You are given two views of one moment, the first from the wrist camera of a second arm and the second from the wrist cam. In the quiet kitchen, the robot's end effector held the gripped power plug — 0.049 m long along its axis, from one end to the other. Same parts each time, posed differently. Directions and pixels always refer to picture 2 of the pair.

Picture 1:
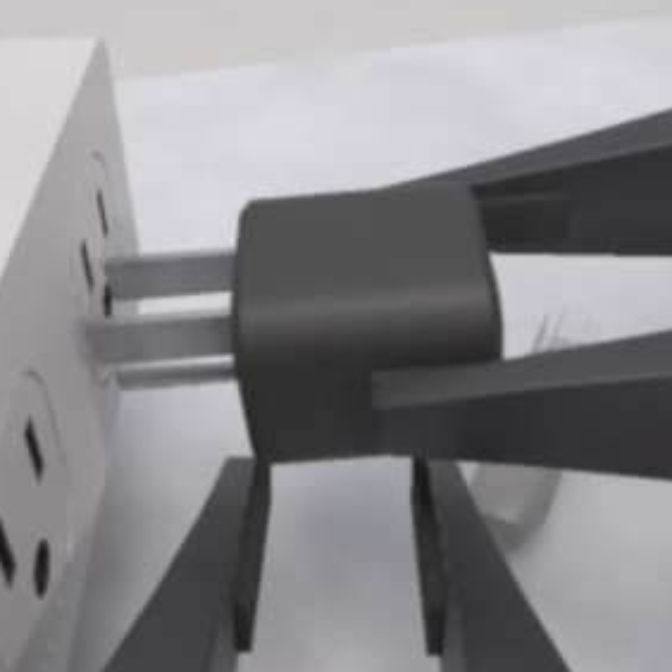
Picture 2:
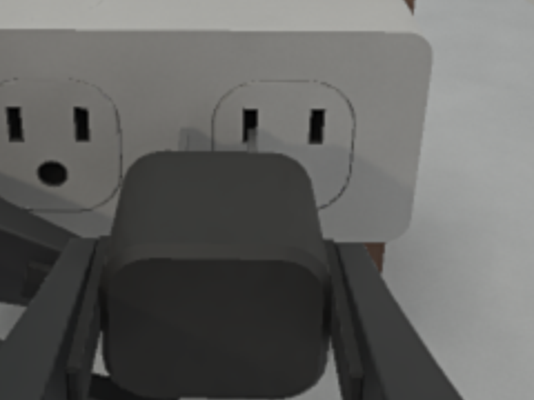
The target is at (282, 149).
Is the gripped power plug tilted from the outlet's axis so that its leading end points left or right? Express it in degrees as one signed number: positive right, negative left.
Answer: 0
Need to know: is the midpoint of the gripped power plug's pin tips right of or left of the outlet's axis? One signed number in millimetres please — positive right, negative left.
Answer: -12.7
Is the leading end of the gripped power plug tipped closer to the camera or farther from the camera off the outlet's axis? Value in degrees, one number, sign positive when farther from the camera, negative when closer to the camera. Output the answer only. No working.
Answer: 5
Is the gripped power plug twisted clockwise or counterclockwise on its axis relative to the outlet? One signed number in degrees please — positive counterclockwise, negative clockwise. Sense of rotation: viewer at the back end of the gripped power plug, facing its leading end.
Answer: 0
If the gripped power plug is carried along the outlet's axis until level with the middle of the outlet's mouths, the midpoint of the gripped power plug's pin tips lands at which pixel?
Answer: (217, 159)

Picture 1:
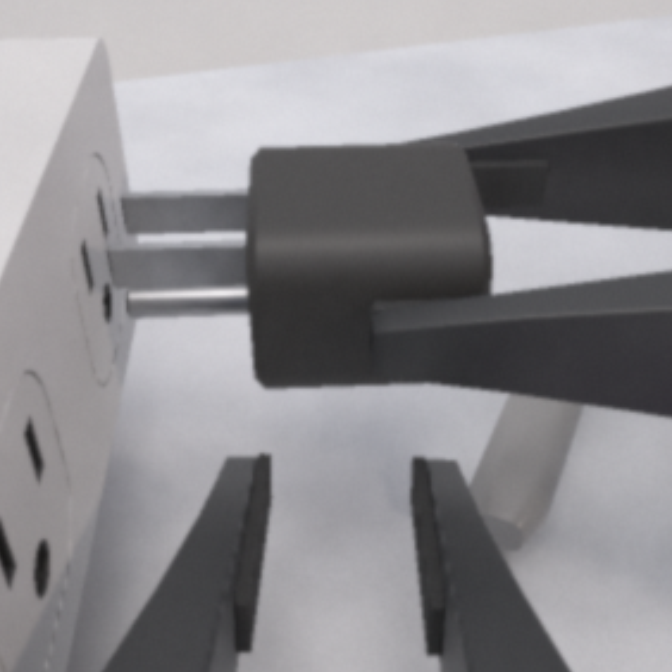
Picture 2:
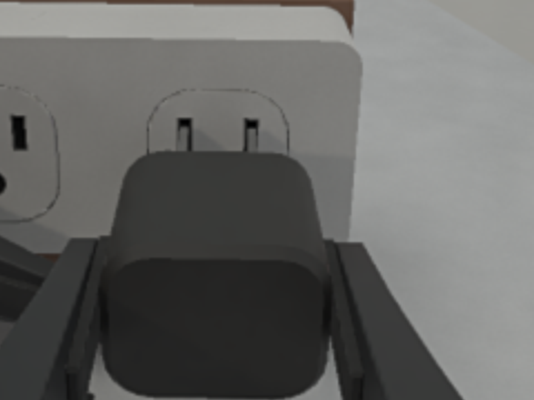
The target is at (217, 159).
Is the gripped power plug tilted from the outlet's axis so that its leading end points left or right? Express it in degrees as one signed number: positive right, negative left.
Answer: 0
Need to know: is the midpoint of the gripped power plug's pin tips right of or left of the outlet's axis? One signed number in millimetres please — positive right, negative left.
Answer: 0.0
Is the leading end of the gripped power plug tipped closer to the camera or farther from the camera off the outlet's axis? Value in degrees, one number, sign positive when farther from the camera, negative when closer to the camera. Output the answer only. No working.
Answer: 0
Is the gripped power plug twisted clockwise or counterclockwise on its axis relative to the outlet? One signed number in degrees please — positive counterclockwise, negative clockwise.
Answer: 0
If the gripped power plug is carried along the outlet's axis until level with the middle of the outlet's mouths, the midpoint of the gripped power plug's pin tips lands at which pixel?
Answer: (217, 159)

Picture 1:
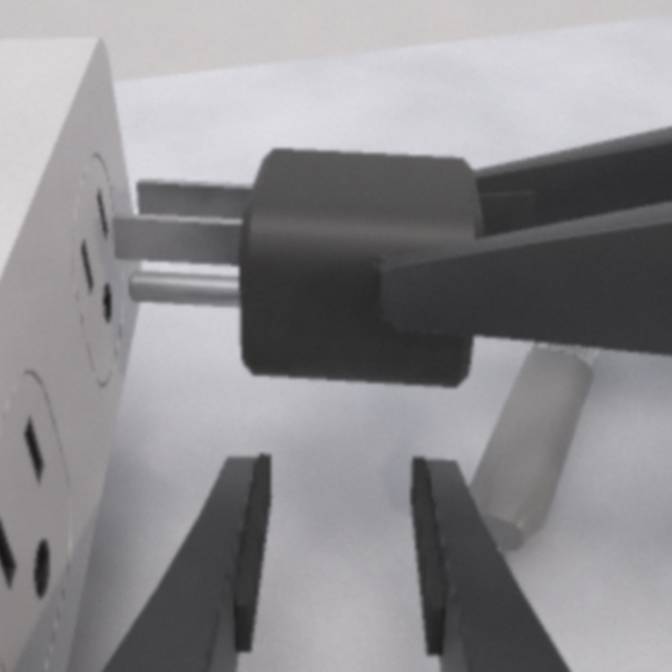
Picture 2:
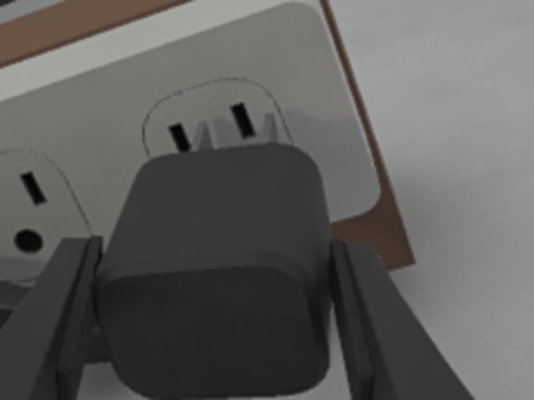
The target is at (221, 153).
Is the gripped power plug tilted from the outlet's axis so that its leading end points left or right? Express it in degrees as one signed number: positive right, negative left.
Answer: 5
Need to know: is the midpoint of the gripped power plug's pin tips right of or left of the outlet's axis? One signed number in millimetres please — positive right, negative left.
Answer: 4.5
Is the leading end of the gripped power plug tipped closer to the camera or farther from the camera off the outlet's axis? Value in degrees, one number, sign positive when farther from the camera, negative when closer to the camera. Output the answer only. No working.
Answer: -4
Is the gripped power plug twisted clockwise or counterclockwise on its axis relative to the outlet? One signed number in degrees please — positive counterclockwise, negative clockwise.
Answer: -9
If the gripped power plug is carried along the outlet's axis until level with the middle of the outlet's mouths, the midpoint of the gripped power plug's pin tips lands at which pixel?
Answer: (244, 146)

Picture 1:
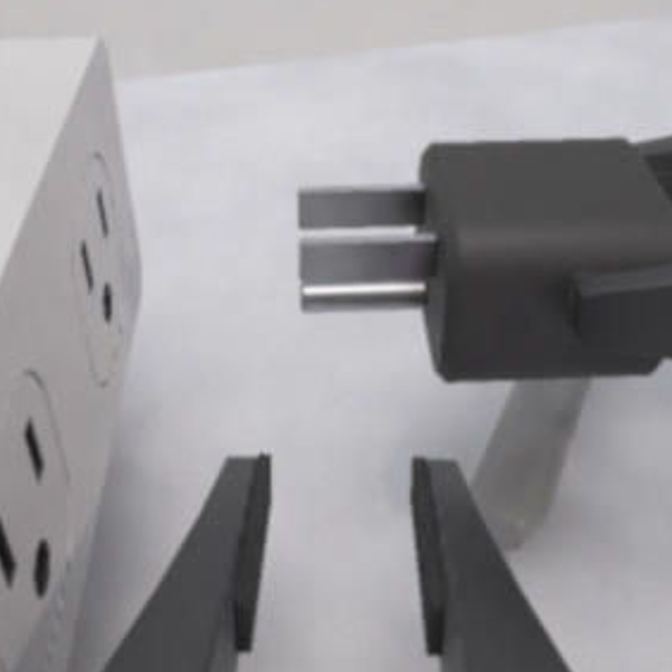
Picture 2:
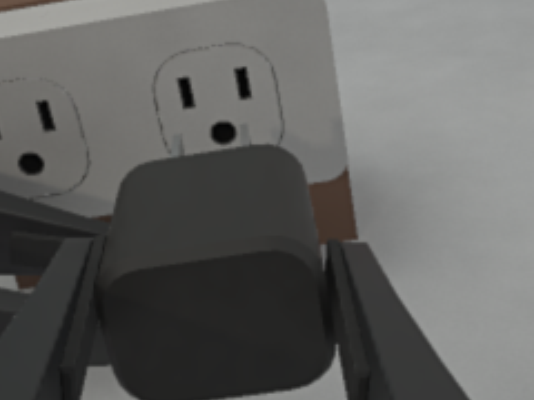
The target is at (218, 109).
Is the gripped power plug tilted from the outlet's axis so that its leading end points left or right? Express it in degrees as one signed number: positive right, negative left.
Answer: 0
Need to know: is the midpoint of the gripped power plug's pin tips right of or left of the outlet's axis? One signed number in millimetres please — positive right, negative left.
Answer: 0.0
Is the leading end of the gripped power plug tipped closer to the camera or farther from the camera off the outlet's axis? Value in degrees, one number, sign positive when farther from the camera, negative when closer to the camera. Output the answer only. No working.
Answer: 0
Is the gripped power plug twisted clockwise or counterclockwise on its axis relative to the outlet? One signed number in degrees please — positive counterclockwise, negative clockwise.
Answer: 0
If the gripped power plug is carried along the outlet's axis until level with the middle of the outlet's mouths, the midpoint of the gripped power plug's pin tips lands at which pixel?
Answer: (218, 109)

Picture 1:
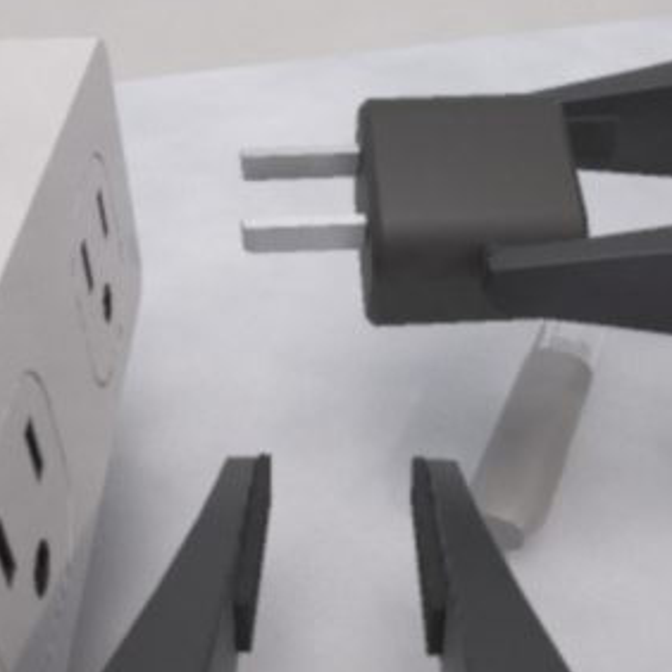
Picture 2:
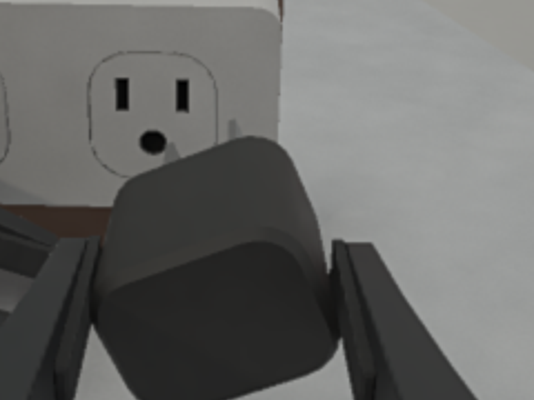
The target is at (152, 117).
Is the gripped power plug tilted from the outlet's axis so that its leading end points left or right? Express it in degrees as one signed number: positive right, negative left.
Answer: -1
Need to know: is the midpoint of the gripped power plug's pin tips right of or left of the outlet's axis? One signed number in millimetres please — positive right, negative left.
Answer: 14.4
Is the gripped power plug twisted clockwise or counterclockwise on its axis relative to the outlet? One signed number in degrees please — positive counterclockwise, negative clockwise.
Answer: 23
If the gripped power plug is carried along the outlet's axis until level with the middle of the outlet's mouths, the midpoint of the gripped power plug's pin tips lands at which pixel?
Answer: (219, 125)

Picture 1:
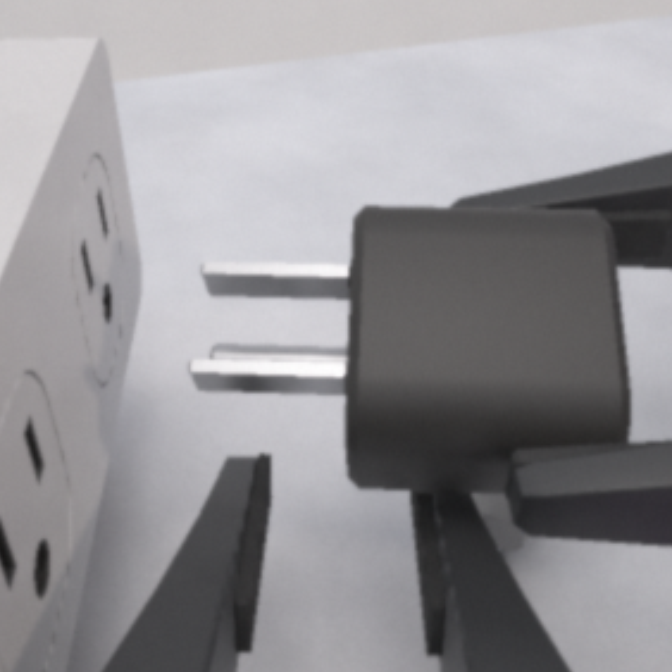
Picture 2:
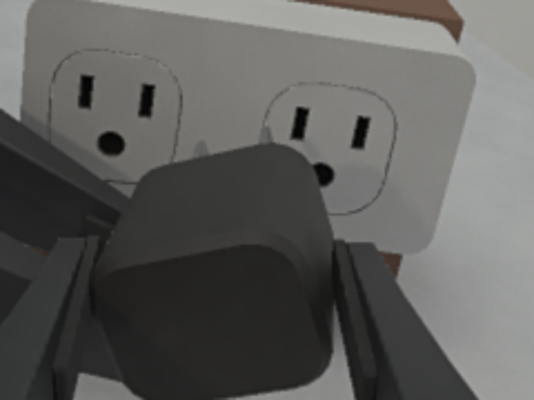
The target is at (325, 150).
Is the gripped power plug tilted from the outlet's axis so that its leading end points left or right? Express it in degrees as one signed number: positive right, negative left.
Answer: 5
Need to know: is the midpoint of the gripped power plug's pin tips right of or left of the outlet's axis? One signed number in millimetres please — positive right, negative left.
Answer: -16.2
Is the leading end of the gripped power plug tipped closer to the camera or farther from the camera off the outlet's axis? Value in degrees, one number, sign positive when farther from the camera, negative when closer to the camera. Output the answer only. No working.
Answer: 2
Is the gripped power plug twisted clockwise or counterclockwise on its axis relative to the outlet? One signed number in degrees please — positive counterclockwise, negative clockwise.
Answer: 25
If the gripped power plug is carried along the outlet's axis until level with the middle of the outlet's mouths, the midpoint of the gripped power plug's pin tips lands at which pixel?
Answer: (246, 137)
